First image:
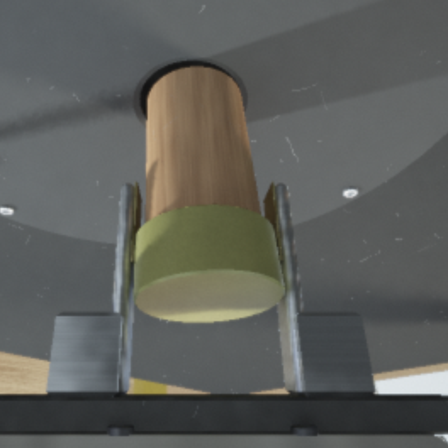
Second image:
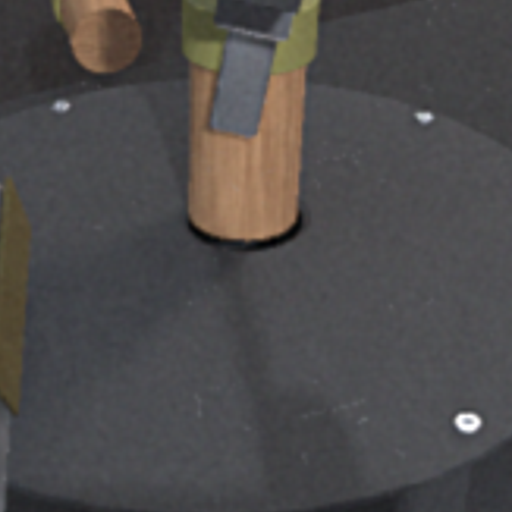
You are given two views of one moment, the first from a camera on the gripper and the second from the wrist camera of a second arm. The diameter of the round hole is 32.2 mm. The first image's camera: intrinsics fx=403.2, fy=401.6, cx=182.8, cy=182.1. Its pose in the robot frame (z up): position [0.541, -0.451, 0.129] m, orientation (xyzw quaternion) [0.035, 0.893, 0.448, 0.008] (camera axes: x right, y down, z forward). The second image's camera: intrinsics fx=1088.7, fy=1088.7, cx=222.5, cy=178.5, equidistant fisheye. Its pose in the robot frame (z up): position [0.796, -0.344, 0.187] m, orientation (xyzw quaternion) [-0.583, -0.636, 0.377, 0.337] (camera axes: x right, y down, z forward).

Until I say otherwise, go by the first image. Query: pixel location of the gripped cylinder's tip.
(194, 104)

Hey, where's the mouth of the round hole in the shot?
(190, 105)

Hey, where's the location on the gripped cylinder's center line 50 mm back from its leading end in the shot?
(205, 249)

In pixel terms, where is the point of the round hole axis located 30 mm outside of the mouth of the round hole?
(193, 180)

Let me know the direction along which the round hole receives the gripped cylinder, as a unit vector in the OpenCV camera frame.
[-0.02, -0.80, 0.60]

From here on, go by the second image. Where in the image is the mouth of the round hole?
(245, 216)

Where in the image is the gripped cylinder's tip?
(242, 211)

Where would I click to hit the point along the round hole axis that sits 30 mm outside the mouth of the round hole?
(245, 117)

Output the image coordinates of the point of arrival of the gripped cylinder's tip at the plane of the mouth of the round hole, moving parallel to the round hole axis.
(242, 213)

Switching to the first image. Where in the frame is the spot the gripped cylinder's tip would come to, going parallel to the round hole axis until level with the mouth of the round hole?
(194, 102)

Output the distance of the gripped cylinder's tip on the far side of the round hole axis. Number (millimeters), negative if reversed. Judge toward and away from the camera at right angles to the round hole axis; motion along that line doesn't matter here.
-0.8

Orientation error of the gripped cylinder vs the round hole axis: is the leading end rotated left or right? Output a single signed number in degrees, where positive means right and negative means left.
-1

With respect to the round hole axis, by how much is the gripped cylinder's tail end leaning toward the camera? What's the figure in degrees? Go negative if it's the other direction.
-2

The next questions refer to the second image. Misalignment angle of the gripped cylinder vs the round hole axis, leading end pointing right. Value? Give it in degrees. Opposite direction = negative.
-2
